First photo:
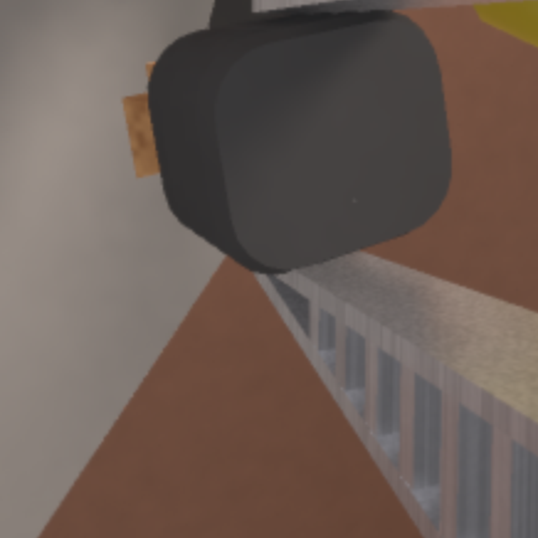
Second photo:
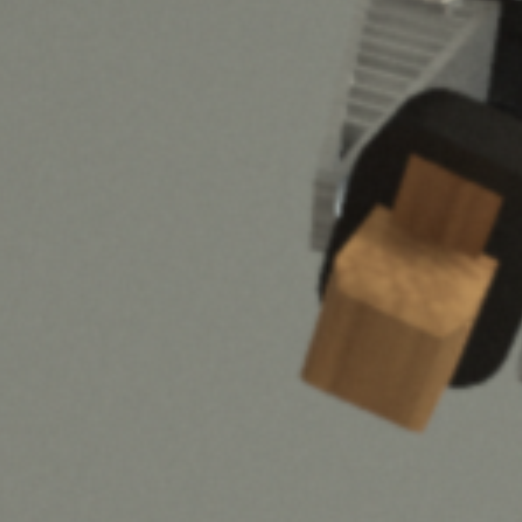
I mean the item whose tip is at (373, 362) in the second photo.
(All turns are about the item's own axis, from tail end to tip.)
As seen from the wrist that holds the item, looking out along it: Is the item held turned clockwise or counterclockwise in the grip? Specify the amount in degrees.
12° counterclockwise
